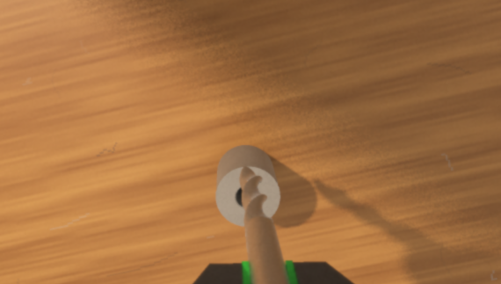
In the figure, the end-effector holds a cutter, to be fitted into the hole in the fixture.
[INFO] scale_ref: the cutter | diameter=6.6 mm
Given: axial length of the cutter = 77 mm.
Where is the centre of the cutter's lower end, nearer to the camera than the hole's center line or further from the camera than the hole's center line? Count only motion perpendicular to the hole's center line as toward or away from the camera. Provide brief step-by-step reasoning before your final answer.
Leading end at (250, 175), hole at (247, 197)
Gap along the axis ≈ 17.7 mm
Pushed straight in, it lands at (247, 158)
Its miss has a component of 38.9 px nearer to the camera
Scale that way ≈ 2.84 px/mm
Offset = 38.9 / 2.84 = 13.7 mm
So: nearer

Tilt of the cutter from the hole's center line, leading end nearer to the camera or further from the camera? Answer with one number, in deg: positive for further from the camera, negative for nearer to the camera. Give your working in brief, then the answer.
If it were straight, the cutter would be seen about 19° from end-on
It's seen about 16° from end-on
Its rear end leans 19 - 16 = 3° nearer to the camera, so its leading end points further from the camera
So: 3

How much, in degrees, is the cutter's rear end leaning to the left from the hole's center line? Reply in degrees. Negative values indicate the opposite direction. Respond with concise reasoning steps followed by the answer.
Leading end at (250, 175)
50 mm back along its center line: (262, 243)
If it were straight, that would be at (260, 253)
The difference has a component of 3.4 px to the right
At about 4.91 px/mm, that's 3.4 / 4.91 = 0.7 mm
Its rear end leans asin(0.7 / 50) = 1° that way, so its leading end points to the left
So: -1
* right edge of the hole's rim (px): (259, 195)
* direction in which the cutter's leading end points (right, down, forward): [0.00, -0.26, 0.96]
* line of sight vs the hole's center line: 21°
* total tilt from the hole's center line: 3°
